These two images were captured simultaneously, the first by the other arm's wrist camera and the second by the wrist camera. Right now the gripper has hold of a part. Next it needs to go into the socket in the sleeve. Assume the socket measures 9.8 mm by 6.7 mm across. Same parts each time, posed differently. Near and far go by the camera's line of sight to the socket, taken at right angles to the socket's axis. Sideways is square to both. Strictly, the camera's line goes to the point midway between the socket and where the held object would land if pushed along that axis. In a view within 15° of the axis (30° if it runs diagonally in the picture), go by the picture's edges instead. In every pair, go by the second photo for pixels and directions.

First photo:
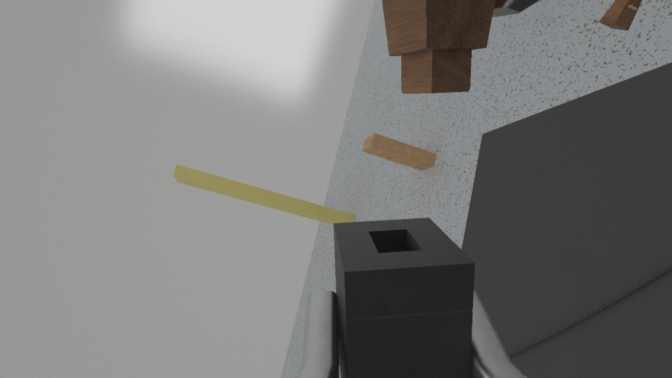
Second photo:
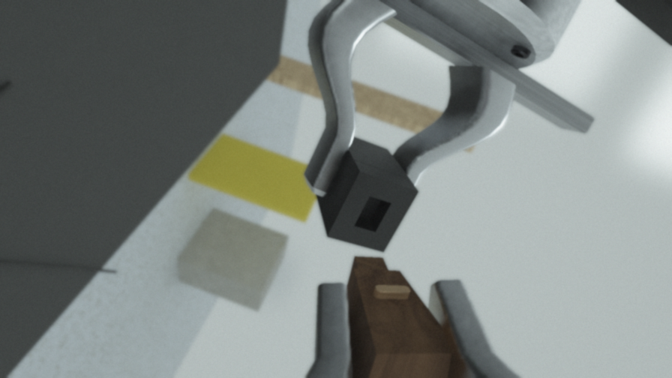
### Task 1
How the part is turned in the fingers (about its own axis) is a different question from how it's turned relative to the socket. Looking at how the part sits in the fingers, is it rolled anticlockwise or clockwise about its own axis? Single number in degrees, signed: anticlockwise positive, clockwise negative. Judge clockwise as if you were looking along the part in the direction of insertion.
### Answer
-12

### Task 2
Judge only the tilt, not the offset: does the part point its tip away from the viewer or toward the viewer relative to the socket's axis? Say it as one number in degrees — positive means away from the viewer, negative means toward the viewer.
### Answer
0

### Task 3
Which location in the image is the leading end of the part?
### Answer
(363, 273)

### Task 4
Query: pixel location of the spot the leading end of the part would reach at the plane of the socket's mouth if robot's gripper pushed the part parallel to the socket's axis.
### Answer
(343, 217)

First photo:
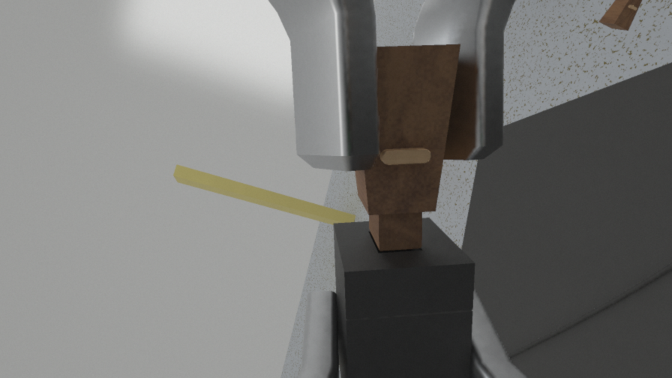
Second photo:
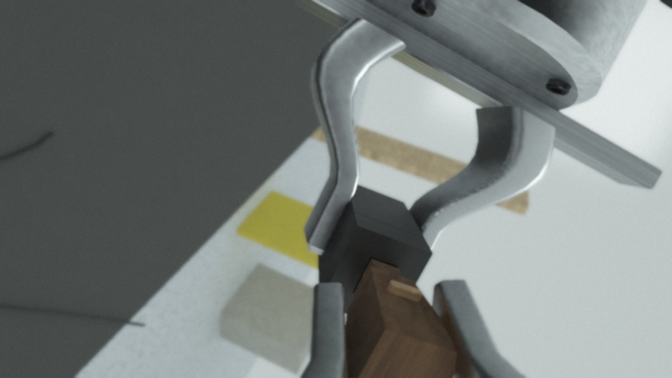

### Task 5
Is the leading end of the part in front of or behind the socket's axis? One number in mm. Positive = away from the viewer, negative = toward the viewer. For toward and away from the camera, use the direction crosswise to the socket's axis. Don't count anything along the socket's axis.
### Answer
0.0

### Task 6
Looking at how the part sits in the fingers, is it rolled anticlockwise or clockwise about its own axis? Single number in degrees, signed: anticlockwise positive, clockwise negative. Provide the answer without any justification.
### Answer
-24

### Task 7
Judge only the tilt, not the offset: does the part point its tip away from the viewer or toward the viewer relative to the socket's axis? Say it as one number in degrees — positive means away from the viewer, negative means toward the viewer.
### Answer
0

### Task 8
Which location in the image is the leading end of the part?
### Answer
(375, 280)

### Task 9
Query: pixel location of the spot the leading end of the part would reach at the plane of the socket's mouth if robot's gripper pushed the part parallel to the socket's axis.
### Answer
(375, 279)

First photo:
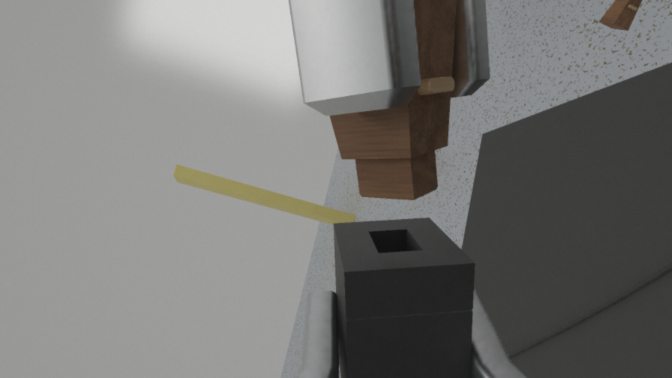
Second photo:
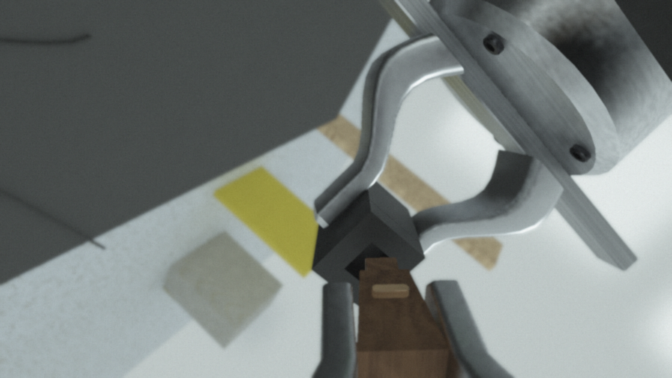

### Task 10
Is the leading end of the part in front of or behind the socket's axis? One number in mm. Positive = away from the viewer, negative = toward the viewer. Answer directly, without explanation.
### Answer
-2.2

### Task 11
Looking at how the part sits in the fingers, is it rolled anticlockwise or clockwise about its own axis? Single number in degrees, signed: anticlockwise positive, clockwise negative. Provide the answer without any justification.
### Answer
0

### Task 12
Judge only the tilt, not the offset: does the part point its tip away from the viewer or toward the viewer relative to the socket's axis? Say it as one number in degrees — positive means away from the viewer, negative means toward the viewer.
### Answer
-6

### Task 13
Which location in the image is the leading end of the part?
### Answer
(380, 274)

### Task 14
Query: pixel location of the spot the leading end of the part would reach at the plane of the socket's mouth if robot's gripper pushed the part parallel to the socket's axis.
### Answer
(377, 255)
